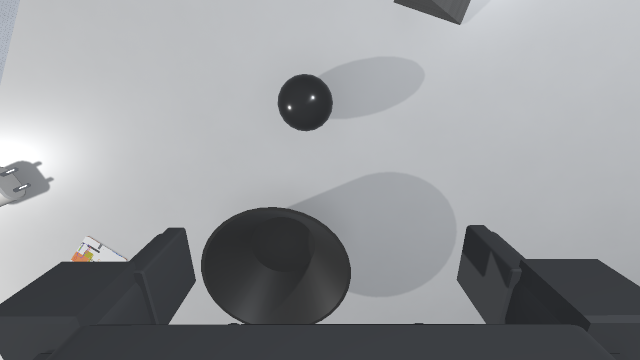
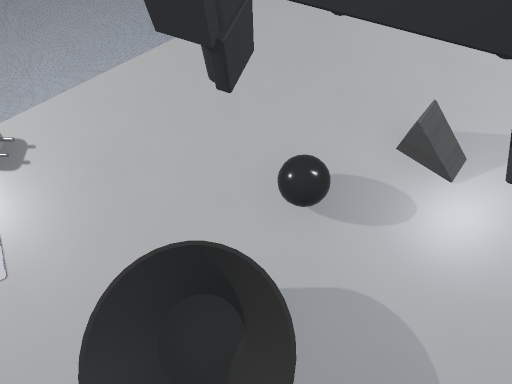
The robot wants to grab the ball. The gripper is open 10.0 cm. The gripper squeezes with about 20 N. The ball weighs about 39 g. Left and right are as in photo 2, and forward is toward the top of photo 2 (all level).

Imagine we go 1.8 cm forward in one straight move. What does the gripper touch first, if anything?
Nothing
